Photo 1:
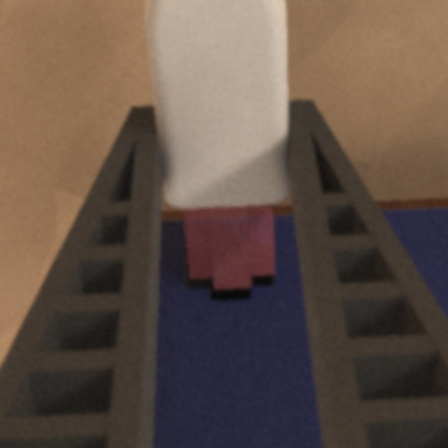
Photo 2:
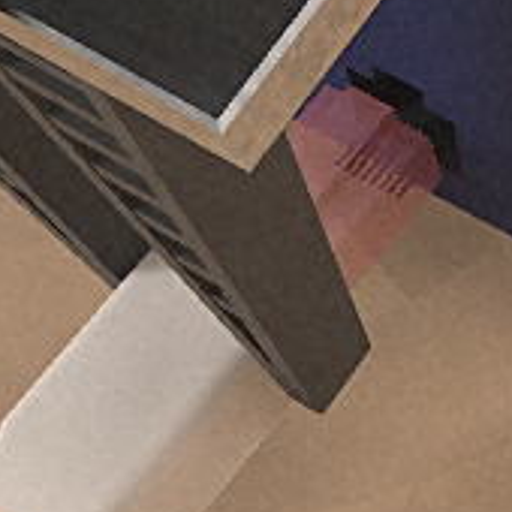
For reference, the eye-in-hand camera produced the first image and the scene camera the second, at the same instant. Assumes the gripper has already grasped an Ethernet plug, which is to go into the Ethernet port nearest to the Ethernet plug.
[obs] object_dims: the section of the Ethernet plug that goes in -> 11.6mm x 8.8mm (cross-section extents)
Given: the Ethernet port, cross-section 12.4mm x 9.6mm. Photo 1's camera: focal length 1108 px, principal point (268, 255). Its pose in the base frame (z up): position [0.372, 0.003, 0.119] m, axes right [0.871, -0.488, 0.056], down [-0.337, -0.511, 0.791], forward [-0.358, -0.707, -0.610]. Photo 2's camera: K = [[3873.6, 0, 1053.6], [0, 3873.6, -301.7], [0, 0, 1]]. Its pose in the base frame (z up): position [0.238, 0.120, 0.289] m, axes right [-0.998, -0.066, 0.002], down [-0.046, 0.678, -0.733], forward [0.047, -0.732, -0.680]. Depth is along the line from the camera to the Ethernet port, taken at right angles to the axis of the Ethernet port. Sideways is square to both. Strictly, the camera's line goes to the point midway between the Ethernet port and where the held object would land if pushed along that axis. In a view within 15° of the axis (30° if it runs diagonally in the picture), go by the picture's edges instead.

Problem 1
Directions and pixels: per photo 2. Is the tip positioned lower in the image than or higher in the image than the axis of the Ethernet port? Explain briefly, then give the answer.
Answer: Tip at (386, 128), Ethernet port at (404, 121)
Gap along the axis ≈ 1.8 mm
Pushed straight in, it lands at (399, 115)
Its miss has a component of 7.3 px up in the image
Scale that way ≈ 11.16 px/mm
Offset = 7.3 / 11.16 = 0.7 mm
Answer: Higher
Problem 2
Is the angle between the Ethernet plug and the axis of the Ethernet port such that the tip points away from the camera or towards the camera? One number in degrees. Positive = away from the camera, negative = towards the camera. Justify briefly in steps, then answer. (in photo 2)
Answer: If it were straight, the Ethernet plug would be seen about 63° from end-on
It's seen about 70° from end-on
Its rear end leans 70 - 63 = 7° away from the camera, so its tip points towards the camera
Answer: -7
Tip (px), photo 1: (232, 261)
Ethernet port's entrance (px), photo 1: (229, 266)
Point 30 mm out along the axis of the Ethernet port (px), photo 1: (220, 114)
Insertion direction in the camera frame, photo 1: [0.01, 0.61, 0.79]
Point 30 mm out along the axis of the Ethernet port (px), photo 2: (176, 347)
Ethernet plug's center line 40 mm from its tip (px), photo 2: (94, 478)
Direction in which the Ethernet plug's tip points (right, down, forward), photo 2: [0.53, -0.68, 0.51]
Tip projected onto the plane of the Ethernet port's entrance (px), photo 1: (232, 269)
